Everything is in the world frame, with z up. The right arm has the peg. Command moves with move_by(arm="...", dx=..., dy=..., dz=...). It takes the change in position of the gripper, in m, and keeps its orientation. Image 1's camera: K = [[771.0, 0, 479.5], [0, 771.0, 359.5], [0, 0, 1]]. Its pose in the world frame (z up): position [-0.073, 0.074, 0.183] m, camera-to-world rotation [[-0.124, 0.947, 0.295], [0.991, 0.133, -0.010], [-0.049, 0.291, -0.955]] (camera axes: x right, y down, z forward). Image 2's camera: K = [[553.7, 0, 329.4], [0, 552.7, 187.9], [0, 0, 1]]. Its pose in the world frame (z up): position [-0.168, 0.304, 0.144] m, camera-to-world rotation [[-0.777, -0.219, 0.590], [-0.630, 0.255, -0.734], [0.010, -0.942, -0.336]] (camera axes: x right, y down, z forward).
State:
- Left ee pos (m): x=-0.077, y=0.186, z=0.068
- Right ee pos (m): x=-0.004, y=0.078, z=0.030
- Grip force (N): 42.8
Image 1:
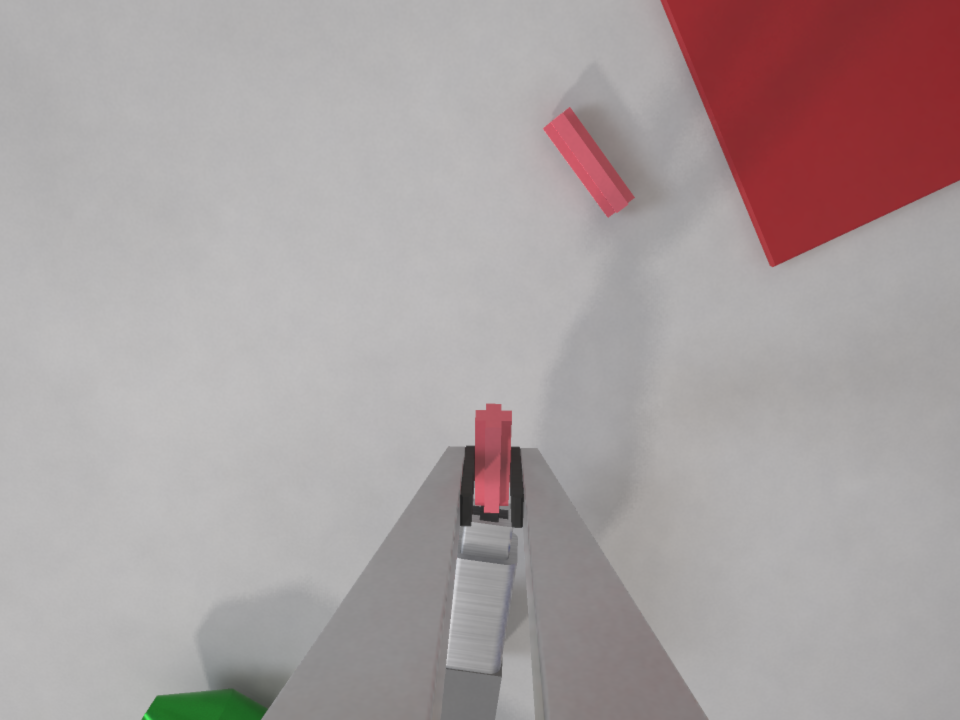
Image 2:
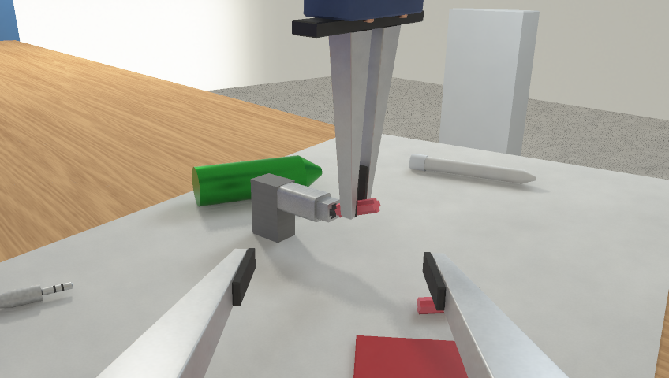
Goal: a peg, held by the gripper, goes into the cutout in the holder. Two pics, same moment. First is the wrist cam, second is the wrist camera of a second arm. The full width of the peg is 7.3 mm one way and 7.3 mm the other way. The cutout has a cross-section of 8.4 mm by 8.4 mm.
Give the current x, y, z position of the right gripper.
x=-0.004, y=0.078, z=0.030
